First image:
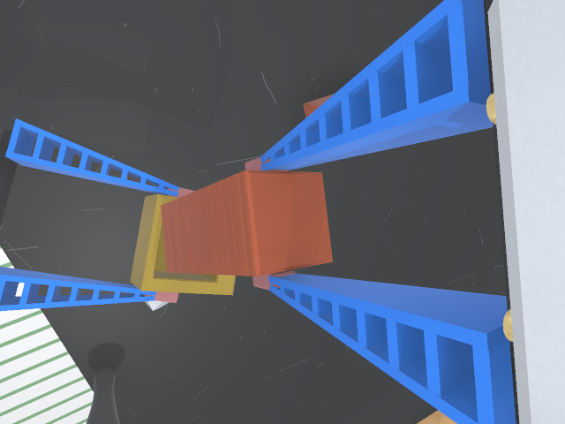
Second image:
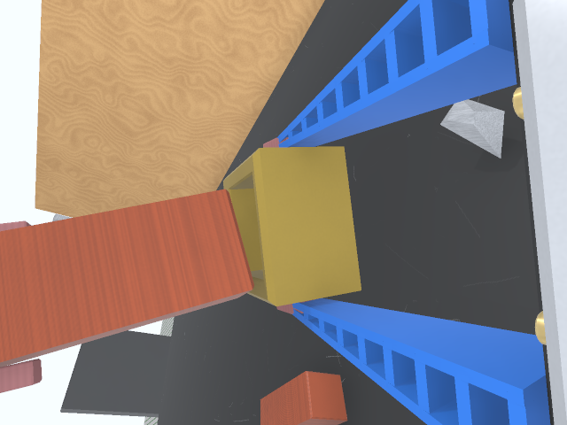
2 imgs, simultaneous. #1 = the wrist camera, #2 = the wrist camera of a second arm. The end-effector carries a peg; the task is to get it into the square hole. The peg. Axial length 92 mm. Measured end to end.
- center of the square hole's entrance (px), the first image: (192, 247)
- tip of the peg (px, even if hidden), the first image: (194, 235)
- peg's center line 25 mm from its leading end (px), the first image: (213, 232)
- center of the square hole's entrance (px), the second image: (243, 229)
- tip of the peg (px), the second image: (235, 247)
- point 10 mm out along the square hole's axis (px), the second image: (218, 231)
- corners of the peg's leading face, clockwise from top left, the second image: (229, 192), (254, 285), (240, 294), (220, 219)
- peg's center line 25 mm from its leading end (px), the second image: (169, 263)
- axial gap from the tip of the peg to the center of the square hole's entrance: 4.6 mm
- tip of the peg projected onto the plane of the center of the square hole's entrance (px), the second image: (246, 246)
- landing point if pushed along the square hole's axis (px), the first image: (191, 235)
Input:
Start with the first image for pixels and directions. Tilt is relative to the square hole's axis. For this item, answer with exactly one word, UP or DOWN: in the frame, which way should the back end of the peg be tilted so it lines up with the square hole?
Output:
DOWN
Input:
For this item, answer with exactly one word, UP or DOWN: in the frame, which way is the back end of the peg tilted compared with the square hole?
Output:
UP
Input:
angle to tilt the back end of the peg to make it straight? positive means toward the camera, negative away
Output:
+2.5°
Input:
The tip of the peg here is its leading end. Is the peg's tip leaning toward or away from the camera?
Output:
It's leaning toward the camera.
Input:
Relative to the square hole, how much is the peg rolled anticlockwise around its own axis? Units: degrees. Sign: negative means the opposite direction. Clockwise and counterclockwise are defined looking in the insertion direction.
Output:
12.7
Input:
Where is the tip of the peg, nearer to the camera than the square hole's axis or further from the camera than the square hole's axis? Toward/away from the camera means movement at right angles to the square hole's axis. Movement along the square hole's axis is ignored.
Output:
nearer
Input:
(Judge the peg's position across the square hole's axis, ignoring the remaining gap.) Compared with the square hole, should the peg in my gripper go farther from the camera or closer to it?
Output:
It should go farther from the camera.
